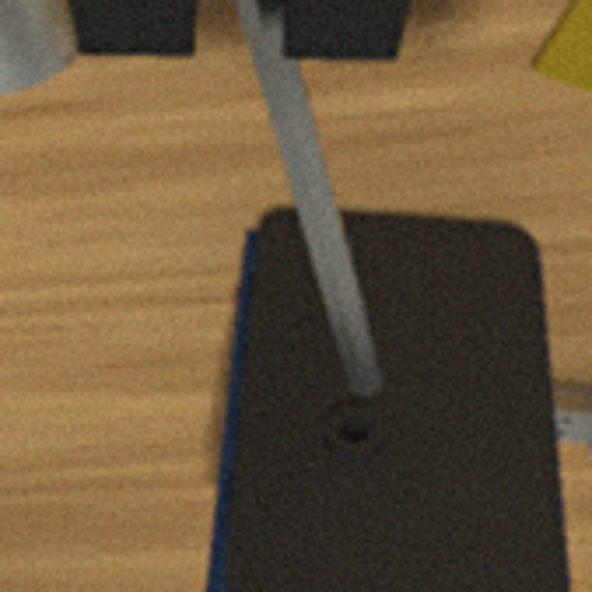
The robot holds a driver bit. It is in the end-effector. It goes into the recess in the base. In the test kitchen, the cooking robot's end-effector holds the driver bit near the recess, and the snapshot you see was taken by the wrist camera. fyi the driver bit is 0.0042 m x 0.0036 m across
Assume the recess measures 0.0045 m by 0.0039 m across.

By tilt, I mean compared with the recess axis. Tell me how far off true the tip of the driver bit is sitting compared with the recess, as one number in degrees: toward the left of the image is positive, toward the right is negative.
-14.2°
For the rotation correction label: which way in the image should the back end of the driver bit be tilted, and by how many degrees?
Right, 14.2°
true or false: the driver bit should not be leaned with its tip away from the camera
true
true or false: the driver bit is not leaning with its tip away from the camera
false
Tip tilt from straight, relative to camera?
5.2° away from the camera.
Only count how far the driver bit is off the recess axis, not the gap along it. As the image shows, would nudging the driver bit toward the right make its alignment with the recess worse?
Yes
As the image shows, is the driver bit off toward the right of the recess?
Yes
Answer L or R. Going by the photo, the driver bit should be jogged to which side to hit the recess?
L
